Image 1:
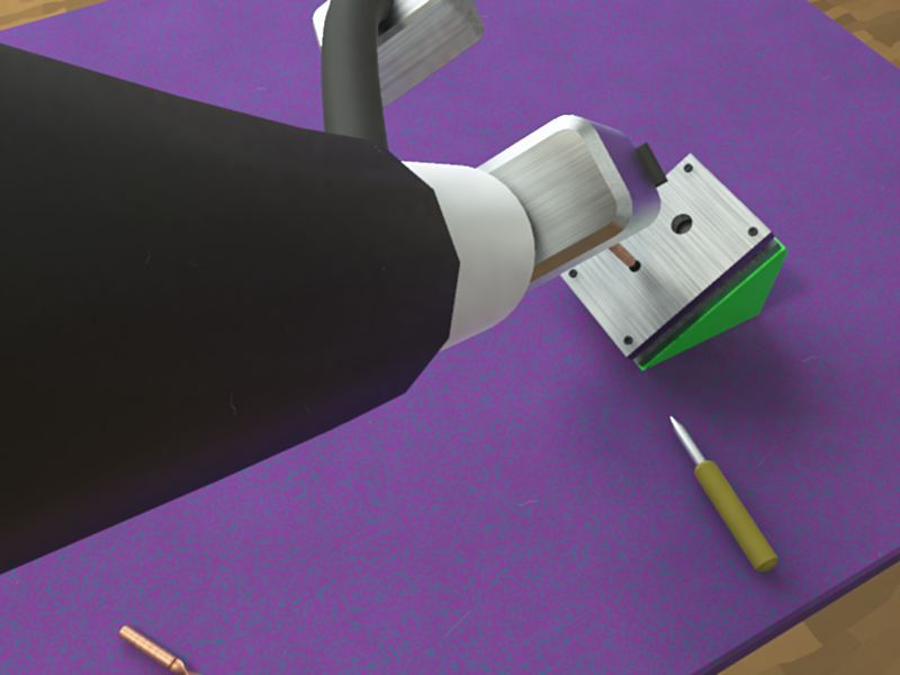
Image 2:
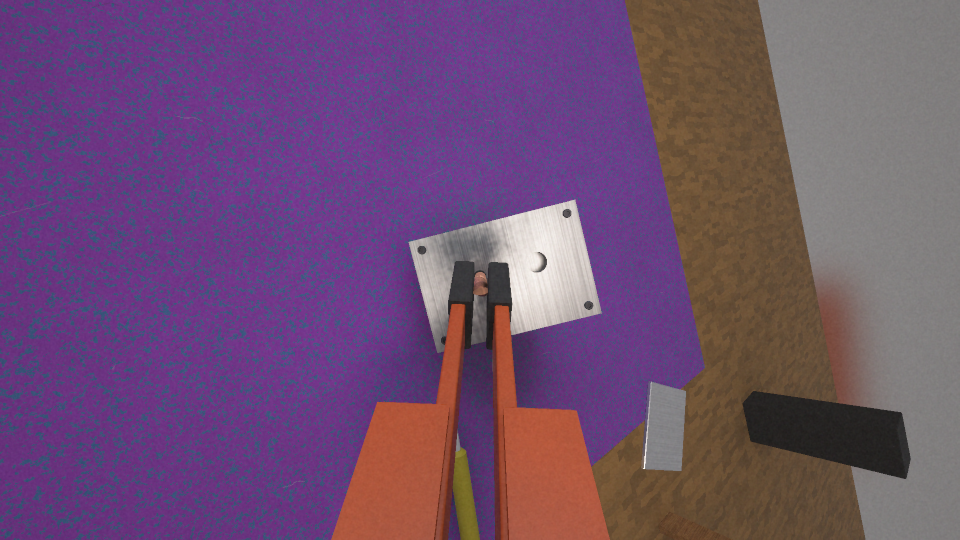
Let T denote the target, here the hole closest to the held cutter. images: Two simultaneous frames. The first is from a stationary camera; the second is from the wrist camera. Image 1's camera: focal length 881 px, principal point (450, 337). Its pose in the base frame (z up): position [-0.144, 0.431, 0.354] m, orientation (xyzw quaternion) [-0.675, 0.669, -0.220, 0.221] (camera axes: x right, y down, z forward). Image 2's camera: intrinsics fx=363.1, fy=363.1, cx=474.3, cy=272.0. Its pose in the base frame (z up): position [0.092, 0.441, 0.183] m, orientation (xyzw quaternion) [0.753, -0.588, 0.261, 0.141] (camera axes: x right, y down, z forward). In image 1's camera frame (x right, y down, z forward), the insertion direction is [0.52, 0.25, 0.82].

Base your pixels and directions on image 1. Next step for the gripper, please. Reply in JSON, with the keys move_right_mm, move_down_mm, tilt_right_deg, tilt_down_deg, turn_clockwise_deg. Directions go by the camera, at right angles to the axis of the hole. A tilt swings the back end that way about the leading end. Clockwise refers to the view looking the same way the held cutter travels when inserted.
{"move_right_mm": -0.1, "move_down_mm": 0.1, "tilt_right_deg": -1, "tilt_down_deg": 0, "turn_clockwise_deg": 0}
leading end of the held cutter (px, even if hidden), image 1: (630, 261)
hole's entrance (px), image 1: (634, 266)
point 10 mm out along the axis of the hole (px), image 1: (627, 259)
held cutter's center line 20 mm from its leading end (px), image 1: (615, 247)
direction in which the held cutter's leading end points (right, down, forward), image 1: [0.51, 0.25, 0.82]
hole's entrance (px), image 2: (480, 276)
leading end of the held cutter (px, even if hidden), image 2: (480, 277)
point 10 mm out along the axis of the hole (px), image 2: (479, 277)
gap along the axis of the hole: 6.3 mm
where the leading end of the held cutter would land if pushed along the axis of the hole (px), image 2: (480, 276)
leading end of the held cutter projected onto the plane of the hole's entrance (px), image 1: (635, 265)

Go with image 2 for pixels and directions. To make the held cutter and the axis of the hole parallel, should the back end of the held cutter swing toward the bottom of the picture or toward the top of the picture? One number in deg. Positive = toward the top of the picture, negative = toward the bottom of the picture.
0

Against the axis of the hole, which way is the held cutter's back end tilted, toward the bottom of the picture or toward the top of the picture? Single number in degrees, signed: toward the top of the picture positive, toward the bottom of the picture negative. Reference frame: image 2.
0
